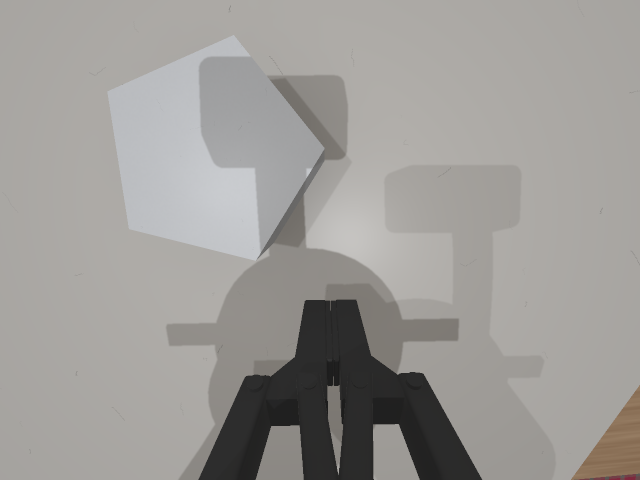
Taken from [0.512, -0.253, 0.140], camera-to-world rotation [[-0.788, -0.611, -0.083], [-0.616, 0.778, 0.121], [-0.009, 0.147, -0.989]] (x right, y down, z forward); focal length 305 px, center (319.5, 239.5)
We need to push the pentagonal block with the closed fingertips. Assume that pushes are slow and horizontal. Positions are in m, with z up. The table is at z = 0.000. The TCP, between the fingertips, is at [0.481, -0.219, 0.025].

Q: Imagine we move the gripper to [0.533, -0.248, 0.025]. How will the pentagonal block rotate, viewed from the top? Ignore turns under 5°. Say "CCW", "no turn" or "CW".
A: CCW

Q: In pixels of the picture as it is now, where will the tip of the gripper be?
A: [270, 170]

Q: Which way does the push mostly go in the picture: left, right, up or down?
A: up

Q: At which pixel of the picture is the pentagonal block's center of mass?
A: [228, 162]

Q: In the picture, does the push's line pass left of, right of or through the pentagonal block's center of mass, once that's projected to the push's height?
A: Right of it
